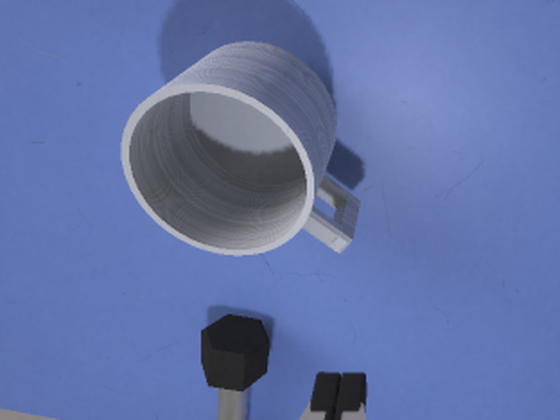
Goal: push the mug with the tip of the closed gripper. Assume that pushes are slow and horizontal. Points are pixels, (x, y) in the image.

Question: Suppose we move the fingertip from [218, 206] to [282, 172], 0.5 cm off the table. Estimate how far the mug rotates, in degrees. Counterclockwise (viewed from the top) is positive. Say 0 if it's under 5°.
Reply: 36
